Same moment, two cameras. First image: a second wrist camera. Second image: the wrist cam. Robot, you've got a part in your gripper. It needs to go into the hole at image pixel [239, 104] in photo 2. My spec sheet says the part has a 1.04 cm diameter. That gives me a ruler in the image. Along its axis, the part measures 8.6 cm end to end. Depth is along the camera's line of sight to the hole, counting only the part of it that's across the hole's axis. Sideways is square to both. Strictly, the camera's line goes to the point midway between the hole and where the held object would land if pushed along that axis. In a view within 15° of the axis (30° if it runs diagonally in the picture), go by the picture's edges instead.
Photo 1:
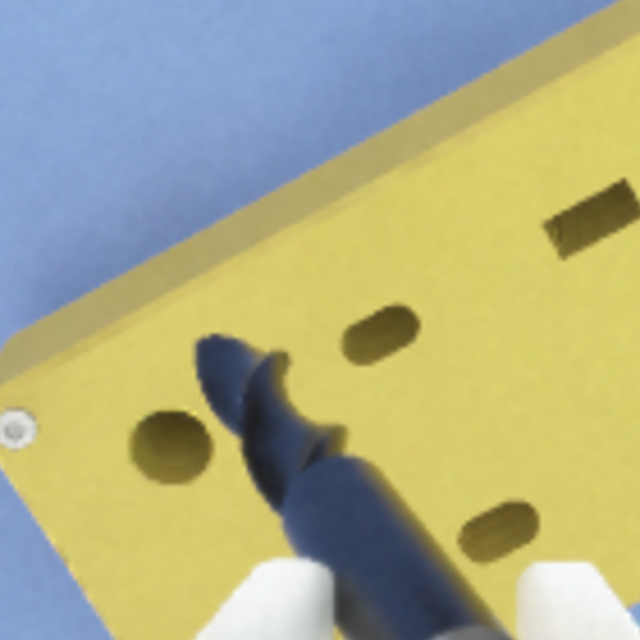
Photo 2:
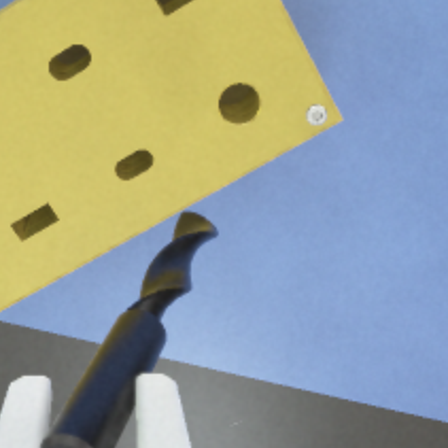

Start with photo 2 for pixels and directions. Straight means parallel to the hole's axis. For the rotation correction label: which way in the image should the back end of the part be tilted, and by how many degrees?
Right, 18°
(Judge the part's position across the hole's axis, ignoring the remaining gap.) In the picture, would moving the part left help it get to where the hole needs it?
No
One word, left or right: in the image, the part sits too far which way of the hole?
left
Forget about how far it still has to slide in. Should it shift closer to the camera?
Yes
